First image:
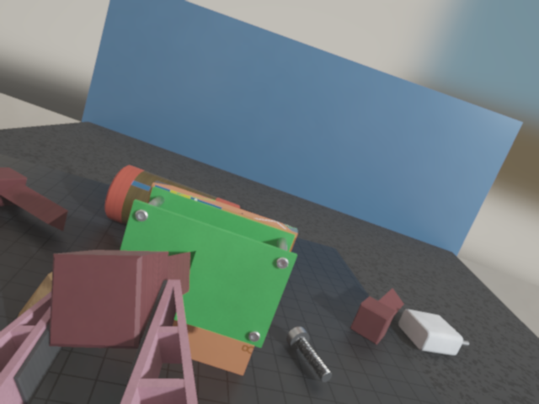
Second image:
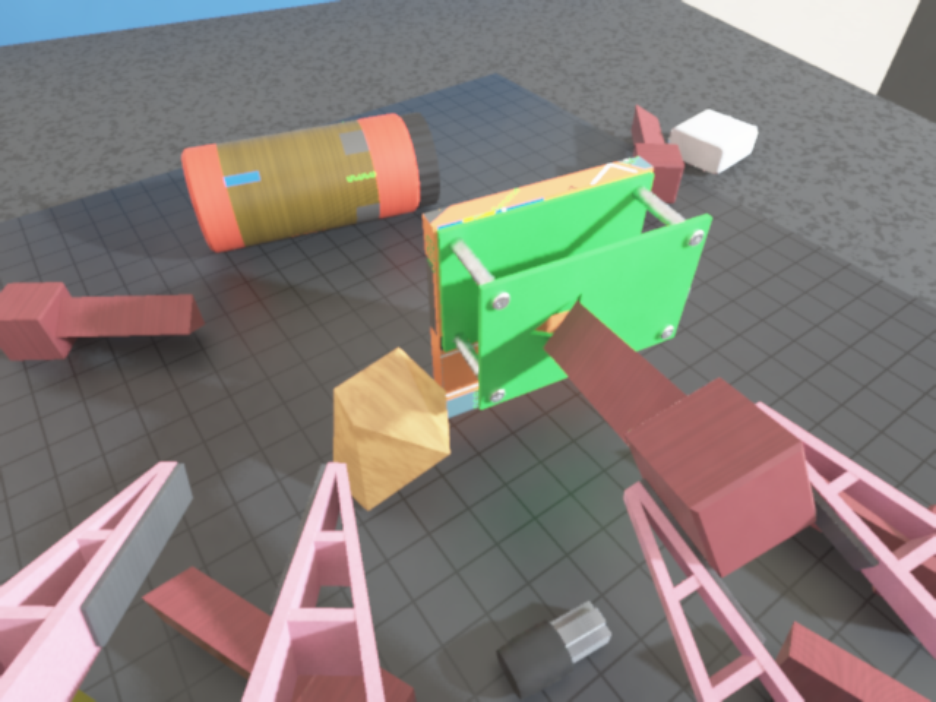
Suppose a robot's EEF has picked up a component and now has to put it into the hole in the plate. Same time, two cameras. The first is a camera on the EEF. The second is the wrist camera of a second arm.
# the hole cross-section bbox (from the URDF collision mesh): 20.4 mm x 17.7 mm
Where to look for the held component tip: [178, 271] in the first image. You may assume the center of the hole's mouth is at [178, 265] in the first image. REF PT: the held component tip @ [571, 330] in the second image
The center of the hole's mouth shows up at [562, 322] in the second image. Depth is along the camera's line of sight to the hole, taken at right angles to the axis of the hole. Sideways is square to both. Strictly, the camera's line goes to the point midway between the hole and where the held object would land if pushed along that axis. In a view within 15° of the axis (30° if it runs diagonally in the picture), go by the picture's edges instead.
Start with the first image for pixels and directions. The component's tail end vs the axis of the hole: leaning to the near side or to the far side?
Near side

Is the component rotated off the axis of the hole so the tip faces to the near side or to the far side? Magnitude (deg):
15° to the far side

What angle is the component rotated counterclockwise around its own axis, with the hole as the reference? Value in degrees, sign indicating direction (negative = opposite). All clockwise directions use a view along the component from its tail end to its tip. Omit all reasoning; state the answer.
19

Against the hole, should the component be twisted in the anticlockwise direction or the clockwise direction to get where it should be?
clockwise

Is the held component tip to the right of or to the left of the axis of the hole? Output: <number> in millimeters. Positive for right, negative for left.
1.4

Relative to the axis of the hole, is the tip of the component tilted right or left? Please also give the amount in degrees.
10° right

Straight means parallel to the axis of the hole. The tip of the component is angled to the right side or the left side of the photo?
It is angled to the right side.
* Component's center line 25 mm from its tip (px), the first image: [162, 276]
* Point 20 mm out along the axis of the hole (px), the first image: [167, 283]
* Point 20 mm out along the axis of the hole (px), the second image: [597, 364]
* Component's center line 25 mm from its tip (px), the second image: [610, 368]
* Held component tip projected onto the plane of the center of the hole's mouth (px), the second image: [565, 323]
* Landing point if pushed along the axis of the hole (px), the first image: [180, 267]
